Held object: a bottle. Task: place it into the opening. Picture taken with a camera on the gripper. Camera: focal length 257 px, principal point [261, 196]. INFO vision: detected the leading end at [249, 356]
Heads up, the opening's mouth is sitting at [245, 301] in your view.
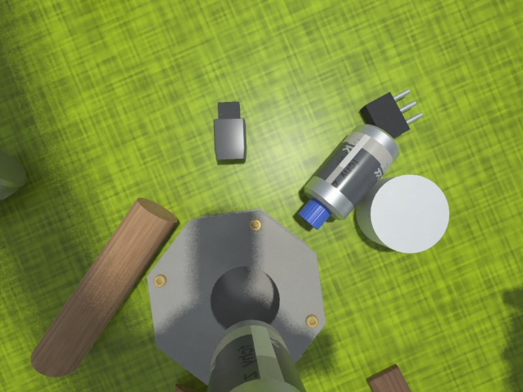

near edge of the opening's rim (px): [248, 266]
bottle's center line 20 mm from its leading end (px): [254, 390]
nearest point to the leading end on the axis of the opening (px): [239, 338]
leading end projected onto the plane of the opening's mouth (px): [252, 314]

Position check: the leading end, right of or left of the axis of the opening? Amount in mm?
right, 4.7 mm

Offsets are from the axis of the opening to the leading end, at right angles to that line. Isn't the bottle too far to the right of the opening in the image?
Yes

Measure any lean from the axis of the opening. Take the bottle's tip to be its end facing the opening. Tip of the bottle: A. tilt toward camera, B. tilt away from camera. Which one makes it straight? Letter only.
A

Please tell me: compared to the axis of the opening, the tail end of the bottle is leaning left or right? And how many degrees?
right, 6 deg

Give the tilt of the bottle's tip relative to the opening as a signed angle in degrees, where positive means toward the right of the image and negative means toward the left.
-6°

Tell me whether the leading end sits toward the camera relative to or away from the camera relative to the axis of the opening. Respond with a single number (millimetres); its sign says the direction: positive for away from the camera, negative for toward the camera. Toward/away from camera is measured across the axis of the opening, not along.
+6.5

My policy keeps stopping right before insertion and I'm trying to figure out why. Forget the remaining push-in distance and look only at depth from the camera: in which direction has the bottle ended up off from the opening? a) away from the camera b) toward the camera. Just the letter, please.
a
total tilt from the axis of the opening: 9 deg
